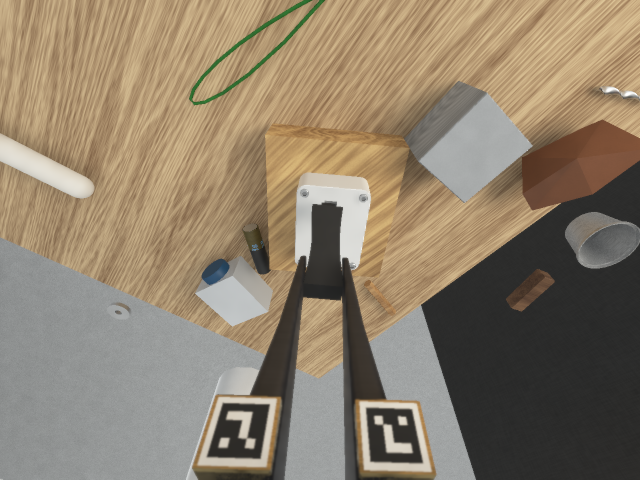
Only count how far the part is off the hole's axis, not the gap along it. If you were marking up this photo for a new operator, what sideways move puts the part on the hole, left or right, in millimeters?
Right, 2.1 mm
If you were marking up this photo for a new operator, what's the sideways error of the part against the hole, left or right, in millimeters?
Left, 2.1 mm
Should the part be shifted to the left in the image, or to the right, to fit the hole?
It should be shifted to the right.
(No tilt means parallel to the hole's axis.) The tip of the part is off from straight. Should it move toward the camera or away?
away
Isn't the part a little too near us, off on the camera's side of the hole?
Yes
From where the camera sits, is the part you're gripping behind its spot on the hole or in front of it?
In front
